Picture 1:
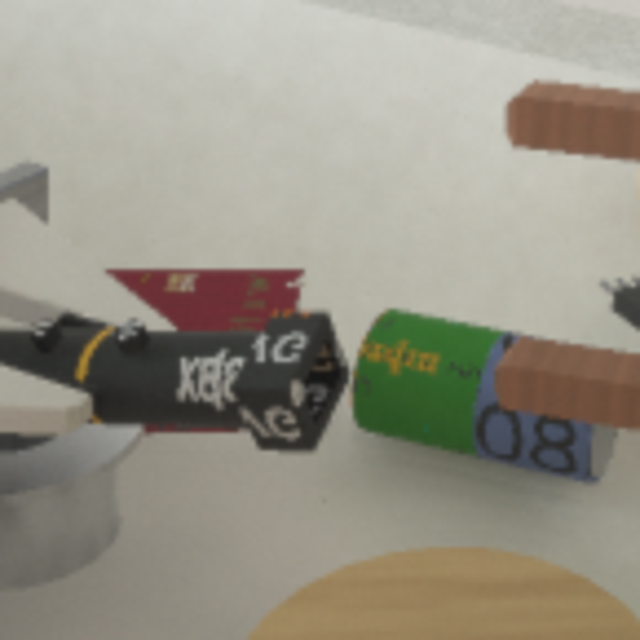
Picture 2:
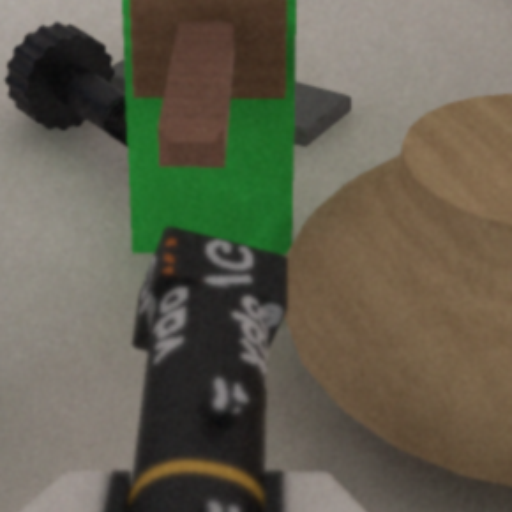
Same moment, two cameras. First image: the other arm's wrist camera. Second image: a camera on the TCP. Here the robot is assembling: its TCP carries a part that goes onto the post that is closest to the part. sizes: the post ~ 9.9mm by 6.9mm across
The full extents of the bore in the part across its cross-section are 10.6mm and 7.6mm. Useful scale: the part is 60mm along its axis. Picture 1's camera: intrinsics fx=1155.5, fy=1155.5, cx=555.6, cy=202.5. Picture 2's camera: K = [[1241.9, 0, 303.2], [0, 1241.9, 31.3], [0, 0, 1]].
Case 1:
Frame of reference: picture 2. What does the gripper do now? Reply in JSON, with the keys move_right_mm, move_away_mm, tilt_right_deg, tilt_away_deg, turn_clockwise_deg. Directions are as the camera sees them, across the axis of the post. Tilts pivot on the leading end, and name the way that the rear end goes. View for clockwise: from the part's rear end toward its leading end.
{"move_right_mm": -4.9, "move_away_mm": -3.7, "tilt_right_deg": -1, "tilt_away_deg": -9, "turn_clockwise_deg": -18}
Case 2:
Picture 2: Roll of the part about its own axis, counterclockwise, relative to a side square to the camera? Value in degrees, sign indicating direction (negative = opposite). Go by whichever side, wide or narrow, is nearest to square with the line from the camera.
-14
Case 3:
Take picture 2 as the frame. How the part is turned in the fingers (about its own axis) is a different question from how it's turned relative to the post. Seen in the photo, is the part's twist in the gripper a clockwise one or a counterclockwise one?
It's a clockwise twist.
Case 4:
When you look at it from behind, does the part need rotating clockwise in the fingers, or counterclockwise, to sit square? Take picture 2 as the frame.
counterclockwise
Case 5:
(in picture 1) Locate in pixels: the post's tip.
(500, 369)
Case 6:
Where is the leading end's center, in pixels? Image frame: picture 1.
(321, 380)
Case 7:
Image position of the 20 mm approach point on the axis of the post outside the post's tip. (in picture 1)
(371, 348)
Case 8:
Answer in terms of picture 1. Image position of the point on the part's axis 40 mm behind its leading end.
(87, 376)
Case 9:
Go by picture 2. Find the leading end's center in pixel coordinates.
(212, 276)
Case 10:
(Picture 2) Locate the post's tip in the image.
(190, 152)
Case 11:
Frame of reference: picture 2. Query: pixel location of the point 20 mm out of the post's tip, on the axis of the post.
(180, 224)
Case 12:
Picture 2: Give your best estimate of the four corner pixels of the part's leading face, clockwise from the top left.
(165, 222), (290, 254), (256, 327), (136, 297)
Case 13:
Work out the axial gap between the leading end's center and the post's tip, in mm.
26.0 mm
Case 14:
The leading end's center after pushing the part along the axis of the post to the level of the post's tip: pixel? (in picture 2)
(221, 177)
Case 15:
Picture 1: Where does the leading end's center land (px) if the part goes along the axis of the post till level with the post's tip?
(490, 409)
